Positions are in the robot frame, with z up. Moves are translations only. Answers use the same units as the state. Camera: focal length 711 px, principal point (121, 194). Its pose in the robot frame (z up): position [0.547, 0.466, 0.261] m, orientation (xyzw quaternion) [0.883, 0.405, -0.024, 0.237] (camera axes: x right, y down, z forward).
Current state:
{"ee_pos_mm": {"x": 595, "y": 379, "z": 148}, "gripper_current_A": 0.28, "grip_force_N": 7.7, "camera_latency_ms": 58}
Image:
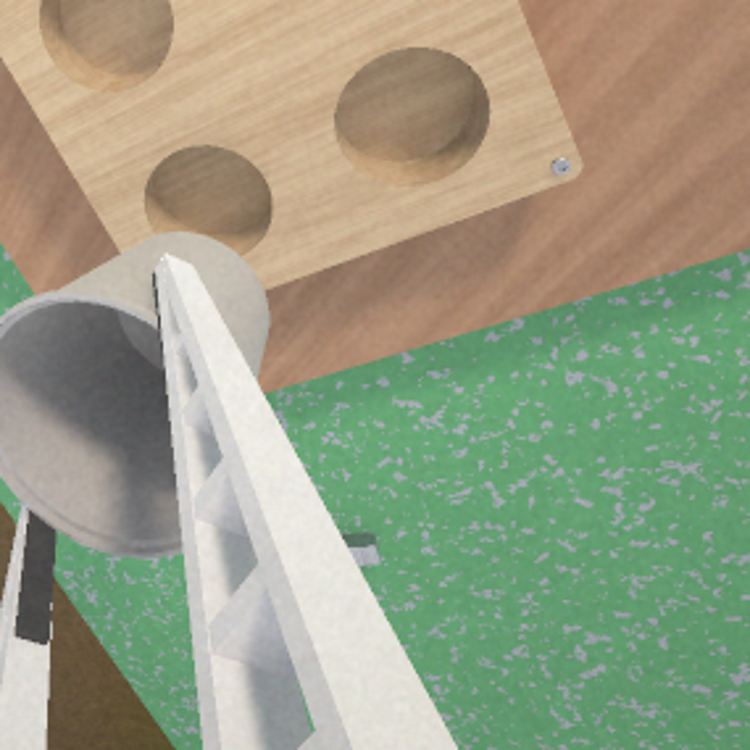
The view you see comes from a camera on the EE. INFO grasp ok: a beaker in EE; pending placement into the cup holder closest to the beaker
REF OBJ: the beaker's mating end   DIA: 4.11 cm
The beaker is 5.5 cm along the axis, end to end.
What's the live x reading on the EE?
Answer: 595 mm

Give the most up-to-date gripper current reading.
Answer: 0.28 A

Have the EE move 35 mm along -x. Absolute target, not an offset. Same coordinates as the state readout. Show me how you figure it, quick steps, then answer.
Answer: Now at {"x": 595, "y": 379, "z": 148}
Move by {"x": -35, "y": 0, "z": 0}
x: 595 - 35 = 560
y: 379 + 0 = 379
z: 148 + 0 = 148
Answer: {"x": 560, "y": 379, "z": 148}

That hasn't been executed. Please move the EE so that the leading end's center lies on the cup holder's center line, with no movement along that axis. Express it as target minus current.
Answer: {"x": -1, "y": -3, "z": 0}
